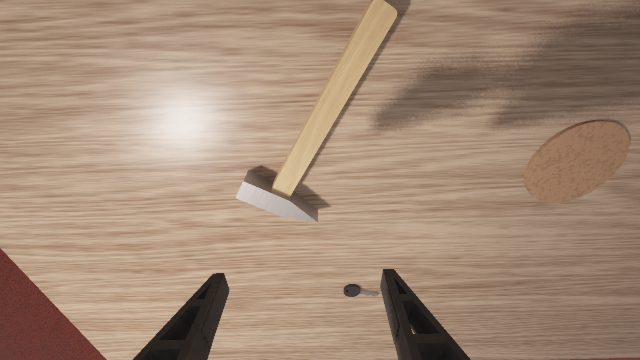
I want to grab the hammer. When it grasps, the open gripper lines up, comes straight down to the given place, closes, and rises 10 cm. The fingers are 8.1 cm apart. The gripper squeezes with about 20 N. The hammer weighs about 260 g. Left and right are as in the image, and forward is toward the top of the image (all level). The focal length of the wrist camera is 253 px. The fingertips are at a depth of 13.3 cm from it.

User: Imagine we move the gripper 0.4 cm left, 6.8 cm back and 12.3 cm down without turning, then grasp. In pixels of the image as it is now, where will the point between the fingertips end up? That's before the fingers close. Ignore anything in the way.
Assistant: [307, 223]

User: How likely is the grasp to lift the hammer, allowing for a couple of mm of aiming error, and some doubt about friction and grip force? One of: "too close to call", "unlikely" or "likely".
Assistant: unlikely

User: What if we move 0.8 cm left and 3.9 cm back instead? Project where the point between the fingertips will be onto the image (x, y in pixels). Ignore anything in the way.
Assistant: [293, 322]

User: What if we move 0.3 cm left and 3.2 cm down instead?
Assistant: [300, 236]
